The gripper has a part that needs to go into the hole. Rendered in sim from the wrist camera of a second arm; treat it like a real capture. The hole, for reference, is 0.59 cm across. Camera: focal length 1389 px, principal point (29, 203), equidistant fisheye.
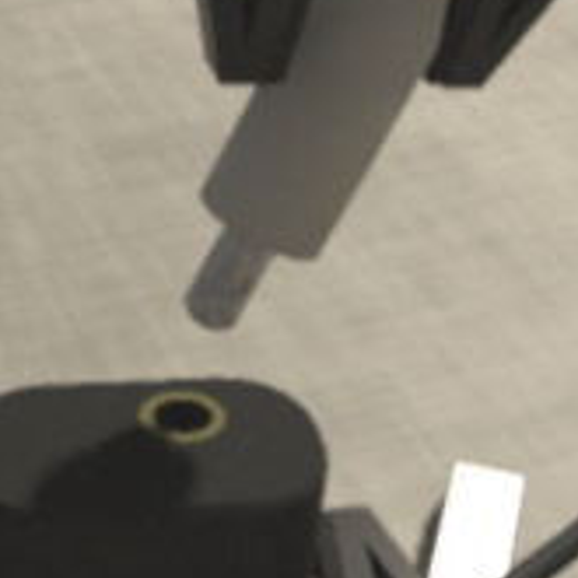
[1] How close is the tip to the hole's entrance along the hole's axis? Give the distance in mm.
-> 9.2 mm
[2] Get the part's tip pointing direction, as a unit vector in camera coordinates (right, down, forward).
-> [-0.41, 0.83, 0.37]
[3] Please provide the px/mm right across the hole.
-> 10.4
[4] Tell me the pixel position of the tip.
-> (204, 318)
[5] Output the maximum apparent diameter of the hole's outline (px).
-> 61 px
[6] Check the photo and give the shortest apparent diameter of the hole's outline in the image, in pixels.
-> 35 px
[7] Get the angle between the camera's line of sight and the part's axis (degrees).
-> 67 deg
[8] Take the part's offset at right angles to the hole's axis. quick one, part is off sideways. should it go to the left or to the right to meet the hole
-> to the left
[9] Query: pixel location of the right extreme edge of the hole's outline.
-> (213, 418)
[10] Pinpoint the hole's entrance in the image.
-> (182, 416)
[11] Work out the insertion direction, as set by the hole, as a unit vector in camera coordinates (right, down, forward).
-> [0.01, 0.90, 0.44]
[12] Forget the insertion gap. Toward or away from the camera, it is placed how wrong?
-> Too far away from the camera
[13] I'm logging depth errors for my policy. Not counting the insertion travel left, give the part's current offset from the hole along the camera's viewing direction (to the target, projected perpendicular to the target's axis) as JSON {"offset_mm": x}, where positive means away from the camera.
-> {"offset_mm": 3.0}
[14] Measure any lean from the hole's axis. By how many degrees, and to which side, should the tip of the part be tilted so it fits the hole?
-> 24° to the right
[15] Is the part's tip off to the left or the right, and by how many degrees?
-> The left, 24°
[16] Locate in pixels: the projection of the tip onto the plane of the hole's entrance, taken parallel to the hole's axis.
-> (199, 399)
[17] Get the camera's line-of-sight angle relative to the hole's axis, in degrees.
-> 55 deg
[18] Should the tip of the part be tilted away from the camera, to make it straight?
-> Yes
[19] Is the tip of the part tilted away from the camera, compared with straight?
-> No
